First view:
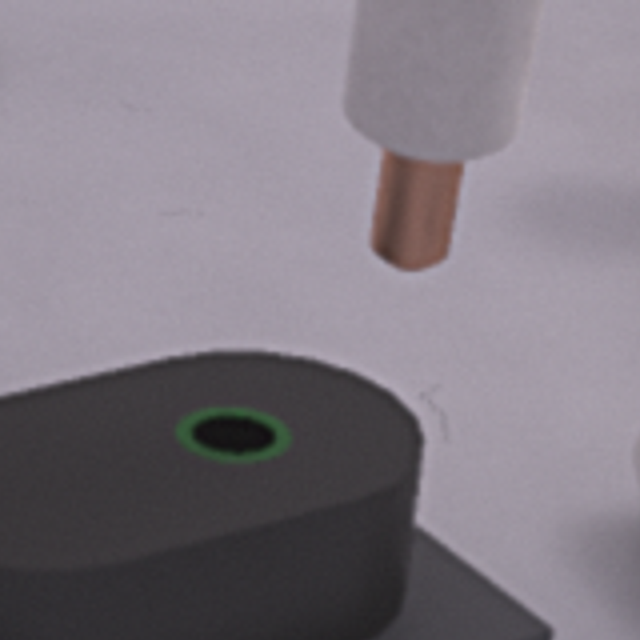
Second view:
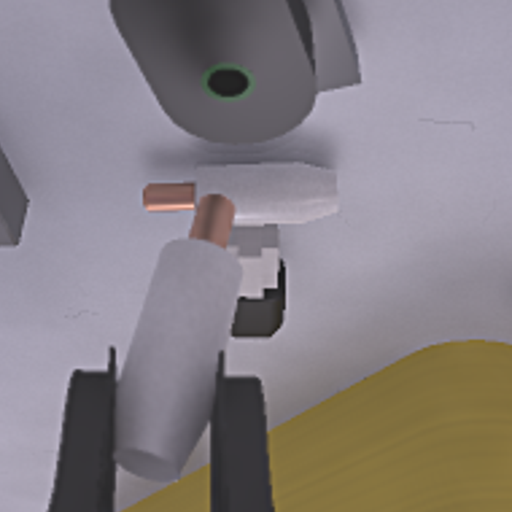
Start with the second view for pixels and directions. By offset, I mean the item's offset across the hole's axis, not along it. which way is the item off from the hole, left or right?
left

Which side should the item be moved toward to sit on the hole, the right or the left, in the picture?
right

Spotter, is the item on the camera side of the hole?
No

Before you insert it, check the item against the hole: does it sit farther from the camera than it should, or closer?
Farther

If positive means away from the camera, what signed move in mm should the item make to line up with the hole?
-11.1 mm

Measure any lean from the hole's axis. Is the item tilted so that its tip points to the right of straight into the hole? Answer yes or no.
yes
